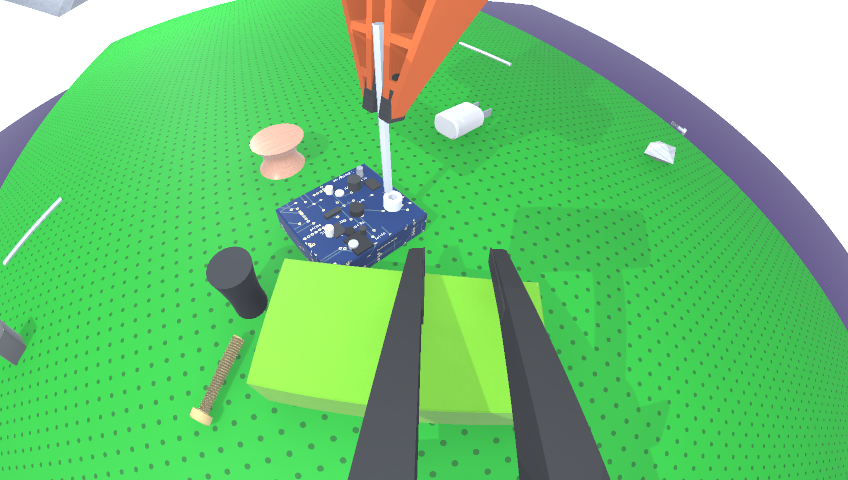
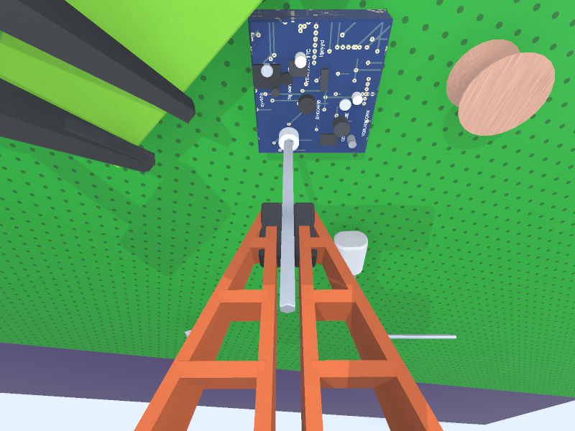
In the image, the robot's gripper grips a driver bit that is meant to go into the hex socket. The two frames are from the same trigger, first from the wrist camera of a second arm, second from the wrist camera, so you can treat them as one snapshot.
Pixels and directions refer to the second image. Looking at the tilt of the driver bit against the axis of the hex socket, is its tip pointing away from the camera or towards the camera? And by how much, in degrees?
Away, 4.7°

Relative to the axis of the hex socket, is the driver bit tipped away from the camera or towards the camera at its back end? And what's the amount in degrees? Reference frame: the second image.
Towards, 4.7°

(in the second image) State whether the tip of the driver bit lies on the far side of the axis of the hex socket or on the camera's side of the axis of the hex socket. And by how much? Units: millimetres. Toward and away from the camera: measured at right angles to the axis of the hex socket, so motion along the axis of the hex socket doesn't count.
Camera's side, 3.3 mm

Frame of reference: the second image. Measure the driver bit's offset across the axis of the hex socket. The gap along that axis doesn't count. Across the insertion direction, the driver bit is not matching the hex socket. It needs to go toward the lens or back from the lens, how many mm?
Back from the lens, 3.3 mm.

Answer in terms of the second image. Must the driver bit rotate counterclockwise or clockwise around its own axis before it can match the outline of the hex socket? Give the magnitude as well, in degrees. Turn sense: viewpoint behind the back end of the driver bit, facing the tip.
Hard to tell from this view: somewhere between 5.0° clockwise and 24.0° counterclockwise. I'd look again from closer, or from another side.
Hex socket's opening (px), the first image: (392, 196)
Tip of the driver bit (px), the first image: (388, 190)
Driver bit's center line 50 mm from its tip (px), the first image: (382, 98)
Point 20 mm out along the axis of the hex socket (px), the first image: (393, 164)
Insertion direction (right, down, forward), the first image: [-0.08, 0.63, 0.77]
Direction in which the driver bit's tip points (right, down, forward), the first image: [-0.02, 0.59, 0.81]
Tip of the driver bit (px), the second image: (288, 145)
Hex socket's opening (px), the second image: (288, 143)
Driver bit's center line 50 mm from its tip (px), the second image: (287, 224)
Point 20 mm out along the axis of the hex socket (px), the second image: (288, 171)
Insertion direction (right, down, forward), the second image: [0.00, -0.72, 0.69]
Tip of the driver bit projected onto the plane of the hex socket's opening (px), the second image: (288, 137)
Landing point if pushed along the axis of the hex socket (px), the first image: (388, 199)

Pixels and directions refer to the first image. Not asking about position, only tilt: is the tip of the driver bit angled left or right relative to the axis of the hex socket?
Right
